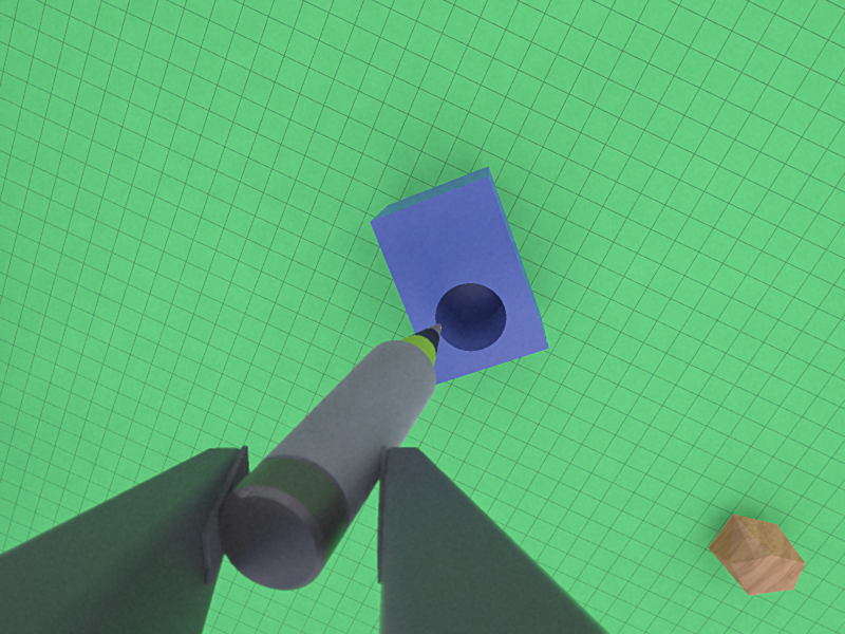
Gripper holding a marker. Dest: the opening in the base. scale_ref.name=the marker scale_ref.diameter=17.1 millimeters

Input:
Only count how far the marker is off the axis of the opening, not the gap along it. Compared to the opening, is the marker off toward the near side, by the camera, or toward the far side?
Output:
Toward the far side, 1.8 mm.

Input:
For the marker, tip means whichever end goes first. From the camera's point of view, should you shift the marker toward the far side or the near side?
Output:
The near side

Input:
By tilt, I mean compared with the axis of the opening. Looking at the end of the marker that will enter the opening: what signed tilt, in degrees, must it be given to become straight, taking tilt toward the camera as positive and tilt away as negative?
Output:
-2°

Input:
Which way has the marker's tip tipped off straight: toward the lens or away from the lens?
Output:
Toward the lens, by 2°.

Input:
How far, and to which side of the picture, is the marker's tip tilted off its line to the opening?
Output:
10° to the right

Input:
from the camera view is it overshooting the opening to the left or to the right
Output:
to the left

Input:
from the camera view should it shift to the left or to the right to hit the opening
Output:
to the right
